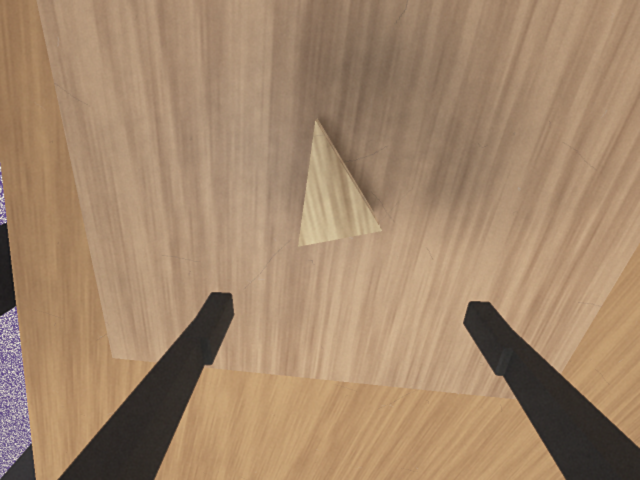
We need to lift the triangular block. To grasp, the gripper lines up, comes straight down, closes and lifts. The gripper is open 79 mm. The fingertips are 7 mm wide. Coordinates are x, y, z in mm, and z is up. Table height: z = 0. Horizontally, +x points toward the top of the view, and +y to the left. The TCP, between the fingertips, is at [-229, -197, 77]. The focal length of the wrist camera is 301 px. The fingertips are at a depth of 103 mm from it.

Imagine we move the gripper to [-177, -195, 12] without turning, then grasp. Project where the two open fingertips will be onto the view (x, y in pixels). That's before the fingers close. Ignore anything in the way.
[255, 130] and [423, 135]

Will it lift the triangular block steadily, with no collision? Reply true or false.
true
